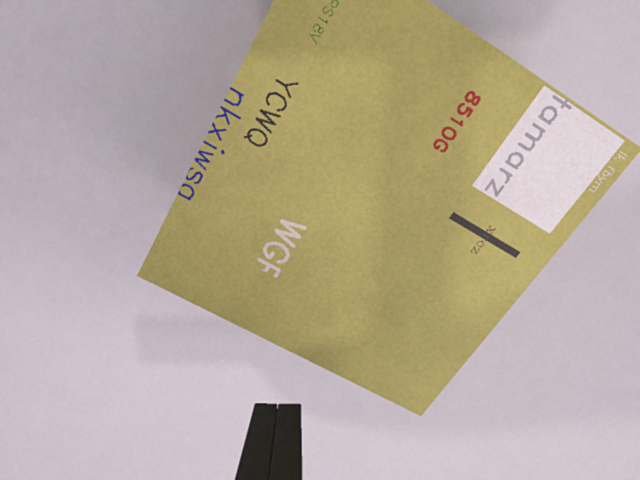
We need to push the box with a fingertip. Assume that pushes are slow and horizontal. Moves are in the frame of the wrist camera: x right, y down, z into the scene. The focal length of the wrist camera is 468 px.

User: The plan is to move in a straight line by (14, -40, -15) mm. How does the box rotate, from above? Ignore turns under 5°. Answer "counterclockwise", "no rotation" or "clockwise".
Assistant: no rotation

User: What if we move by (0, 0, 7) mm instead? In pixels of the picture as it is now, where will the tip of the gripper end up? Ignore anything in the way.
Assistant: (280, 415)

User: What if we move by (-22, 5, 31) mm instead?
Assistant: (222, 404)

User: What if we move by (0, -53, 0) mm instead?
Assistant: (278, 233)

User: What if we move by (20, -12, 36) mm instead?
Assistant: (344, 352)

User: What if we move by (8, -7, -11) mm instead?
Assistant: (304, 413)
